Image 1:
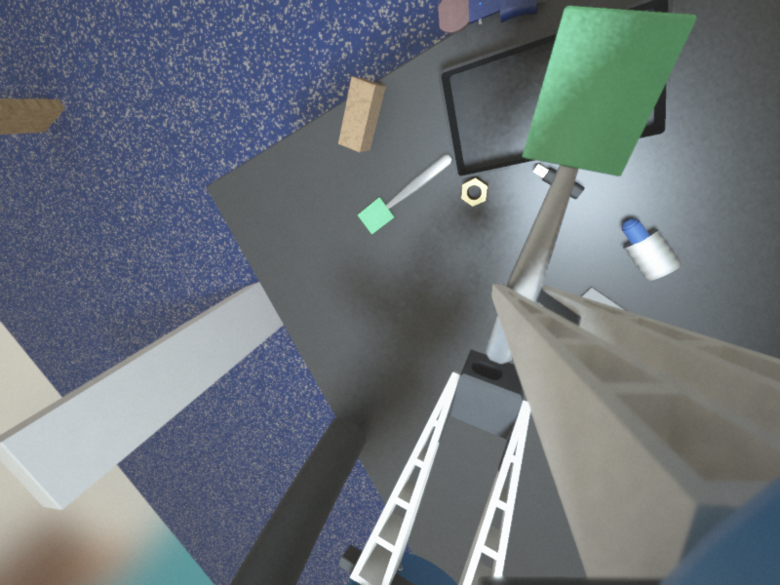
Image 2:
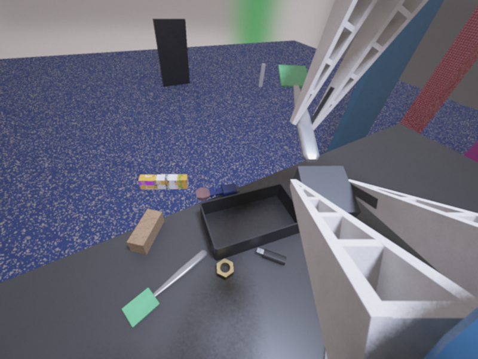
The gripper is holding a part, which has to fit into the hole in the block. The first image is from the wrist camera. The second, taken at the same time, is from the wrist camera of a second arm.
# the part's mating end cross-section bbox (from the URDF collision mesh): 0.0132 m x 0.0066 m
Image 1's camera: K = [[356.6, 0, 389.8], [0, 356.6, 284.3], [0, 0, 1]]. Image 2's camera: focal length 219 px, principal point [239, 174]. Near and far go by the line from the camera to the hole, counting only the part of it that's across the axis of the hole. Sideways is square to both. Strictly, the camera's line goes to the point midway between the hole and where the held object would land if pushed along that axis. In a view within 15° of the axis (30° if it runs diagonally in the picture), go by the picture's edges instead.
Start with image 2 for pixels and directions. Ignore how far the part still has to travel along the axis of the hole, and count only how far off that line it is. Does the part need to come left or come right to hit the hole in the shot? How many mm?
Left, 2.9 mm
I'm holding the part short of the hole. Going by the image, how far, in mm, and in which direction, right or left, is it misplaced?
2.9 mm, right
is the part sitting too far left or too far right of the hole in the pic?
too far right
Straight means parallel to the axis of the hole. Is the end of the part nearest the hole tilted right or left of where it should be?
left
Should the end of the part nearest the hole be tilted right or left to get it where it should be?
right
